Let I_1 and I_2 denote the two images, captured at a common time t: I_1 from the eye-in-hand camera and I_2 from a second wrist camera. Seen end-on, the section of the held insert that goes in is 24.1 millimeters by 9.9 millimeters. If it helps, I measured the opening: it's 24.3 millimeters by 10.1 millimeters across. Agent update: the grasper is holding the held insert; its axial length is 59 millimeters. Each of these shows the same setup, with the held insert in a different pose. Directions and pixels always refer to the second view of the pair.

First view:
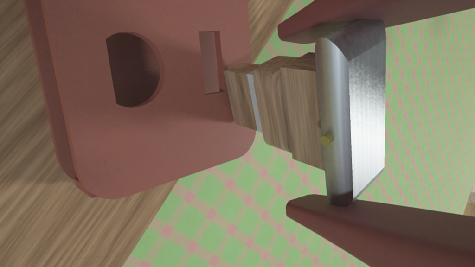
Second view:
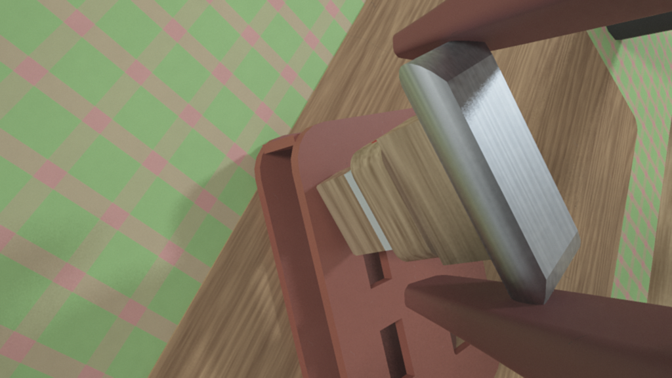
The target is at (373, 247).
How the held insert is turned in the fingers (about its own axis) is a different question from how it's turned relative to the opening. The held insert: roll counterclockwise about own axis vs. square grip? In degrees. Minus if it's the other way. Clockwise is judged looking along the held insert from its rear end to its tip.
+23
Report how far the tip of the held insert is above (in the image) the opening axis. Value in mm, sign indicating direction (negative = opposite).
+11
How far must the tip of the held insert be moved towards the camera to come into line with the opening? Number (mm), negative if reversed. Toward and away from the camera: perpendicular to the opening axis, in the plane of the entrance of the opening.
-13
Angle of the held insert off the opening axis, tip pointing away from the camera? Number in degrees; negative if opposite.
+2

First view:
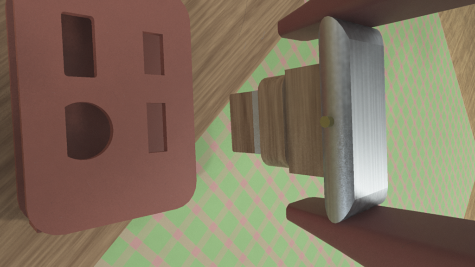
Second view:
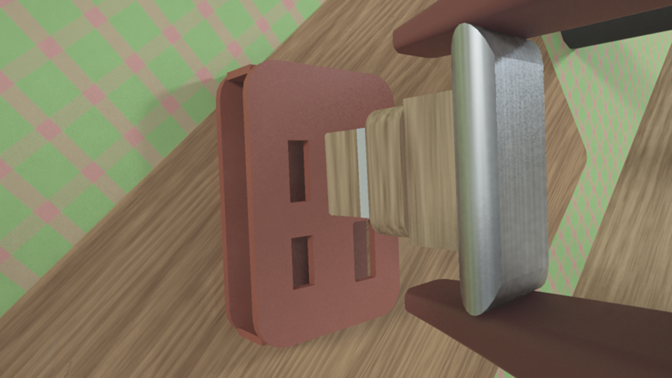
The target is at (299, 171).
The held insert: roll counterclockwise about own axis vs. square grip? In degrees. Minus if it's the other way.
0
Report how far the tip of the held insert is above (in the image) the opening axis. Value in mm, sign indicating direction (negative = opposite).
-1
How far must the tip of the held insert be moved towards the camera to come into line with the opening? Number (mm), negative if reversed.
-17
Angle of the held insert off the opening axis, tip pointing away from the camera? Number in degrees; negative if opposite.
0

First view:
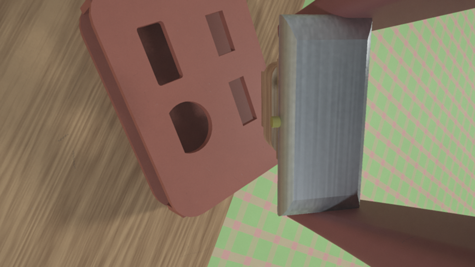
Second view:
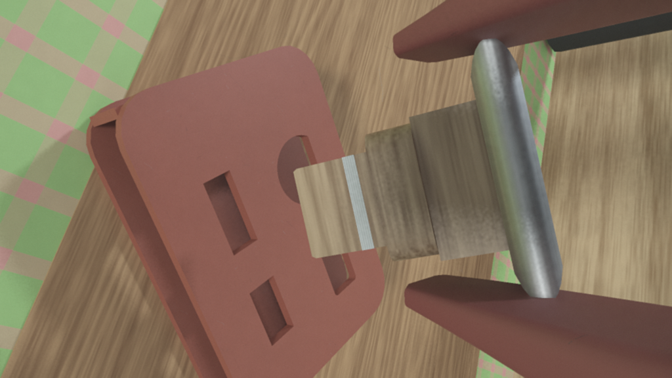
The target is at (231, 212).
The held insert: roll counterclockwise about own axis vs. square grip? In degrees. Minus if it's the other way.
0
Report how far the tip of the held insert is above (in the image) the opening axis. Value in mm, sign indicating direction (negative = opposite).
0
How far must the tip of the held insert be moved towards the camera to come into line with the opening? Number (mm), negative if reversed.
+5
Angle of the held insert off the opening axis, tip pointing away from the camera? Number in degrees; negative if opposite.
-24

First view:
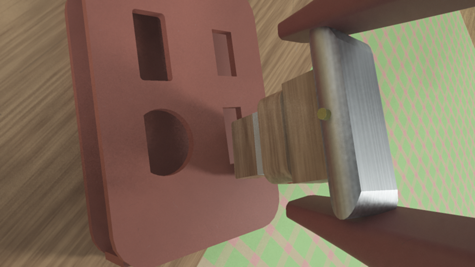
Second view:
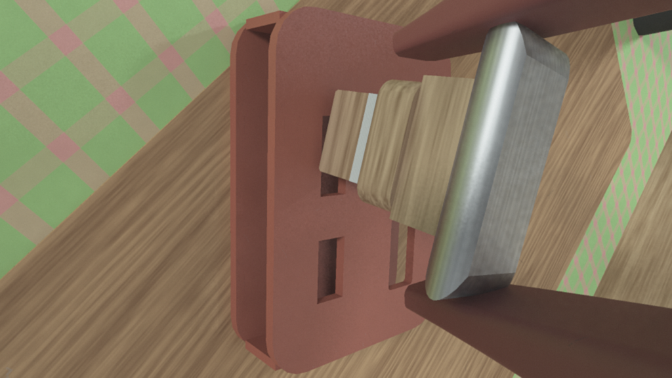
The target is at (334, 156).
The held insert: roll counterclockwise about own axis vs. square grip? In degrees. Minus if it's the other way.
-9
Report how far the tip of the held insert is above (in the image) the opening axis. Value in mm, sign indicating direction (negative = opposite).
+7
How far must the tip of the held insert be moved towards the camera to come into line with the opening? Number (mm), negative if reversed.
-1
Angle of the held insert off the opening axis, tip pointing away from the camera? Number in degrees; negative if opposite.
0

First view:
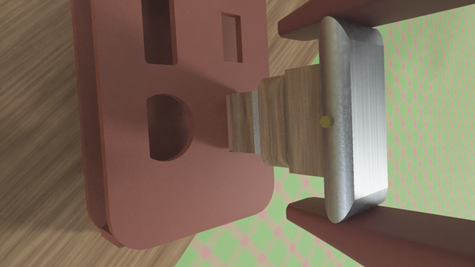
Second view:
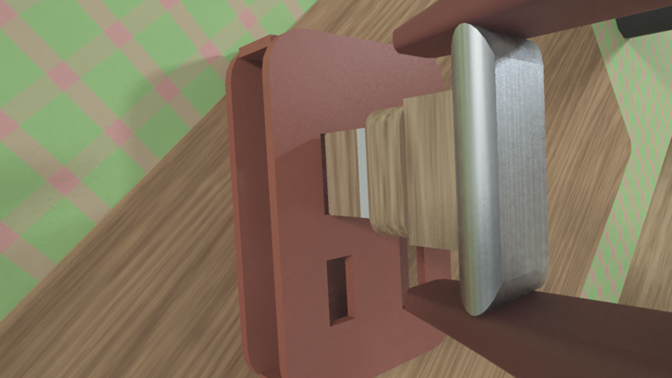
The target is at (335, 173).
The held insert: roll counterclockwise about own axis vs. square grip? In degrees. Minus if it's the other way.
0
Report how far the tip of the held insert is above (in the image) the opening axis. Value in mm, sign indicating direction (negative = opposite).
0
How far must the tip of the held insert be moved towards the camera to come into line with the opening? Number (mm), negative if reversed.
0
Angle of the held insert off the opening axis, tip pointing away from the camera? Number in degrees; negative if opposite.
0

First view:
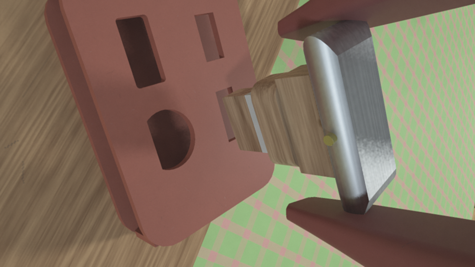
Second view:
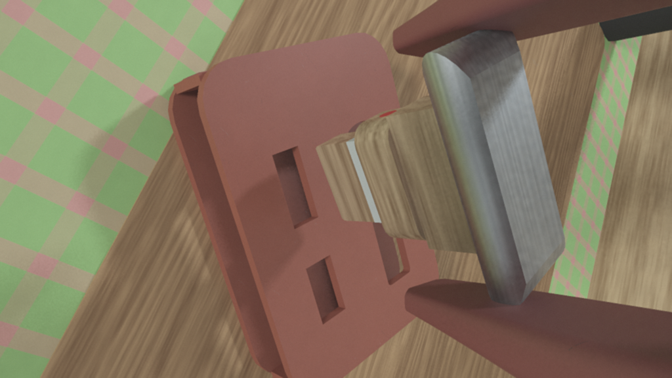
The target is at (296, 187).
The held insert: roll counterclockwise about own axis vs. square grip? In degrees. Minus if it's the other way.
+21
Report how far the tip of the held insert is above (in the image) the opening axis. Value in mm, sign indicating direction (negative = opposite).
+3
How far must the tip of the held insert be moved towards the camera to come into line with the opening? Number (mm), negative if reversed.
+7
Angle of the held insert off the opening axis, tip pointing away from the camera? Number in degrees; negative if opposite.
0
